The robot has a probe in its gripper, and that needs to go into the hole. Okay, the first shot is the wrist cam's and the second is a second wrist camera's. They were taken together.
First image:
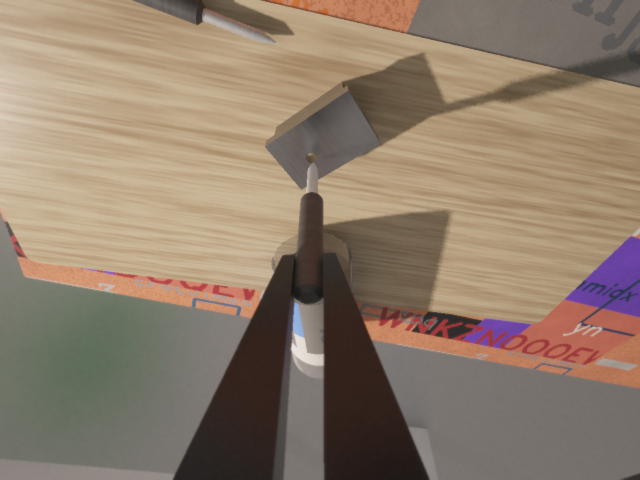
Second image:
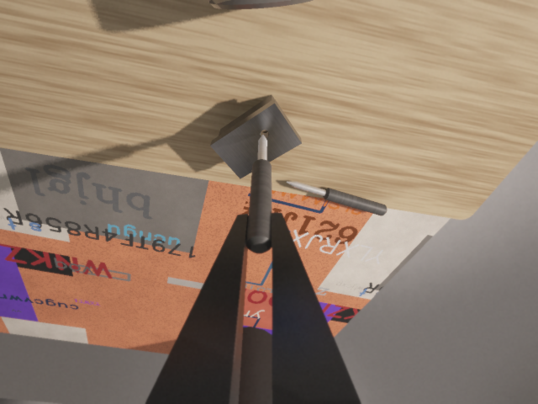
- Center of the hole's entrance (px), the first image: (311, 158)
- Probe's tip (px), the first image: (313, 163)
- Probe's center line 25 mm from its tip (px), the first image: (312, 187)
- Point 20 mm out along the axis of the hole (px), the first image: (310, 177)
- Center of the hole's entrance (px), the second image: (264, 134)
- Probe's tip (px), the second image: (263, 135)
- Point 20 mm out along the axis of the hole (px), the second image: (264, 149)
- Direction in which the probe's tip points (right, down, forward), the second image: [0.00, -0.65, 0.76]
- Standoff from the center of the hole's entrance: 3 mm
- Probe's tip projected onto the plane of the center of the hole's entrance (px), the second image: (263, 132)
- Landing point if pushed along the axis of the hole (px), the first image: (313, 159)
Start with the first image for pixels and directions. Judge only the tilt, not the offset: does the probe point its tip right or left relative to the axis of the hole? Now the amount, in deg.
0 deg
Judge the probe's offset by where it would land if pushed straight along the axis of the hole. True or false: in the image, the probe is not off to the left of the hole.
True
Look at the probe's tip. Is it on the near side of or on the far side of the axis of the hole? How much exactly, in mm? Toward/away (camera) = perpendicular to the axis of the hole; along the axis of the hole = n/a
1 mm to the far side
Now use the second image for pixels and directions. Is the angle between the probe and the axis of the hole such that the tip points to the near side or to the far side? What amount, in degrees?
1 deg to the near side
